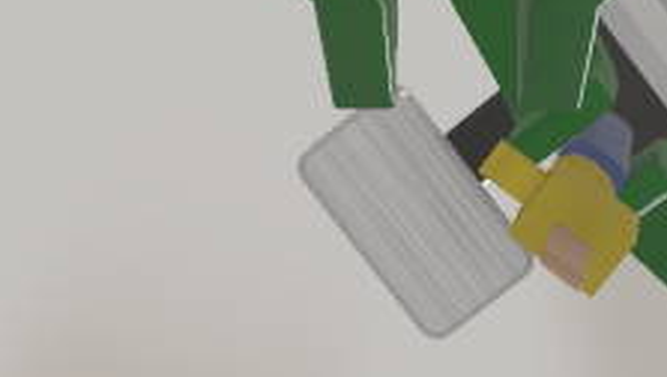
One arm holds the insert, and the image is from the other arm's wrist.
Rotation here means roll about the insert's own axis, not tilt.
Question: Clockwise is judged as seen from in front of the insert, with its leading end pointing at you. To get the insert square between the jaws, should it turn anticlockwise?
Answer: no
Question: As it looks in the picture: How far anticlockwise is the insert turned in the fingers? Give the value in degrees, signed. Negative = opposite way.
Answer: 15
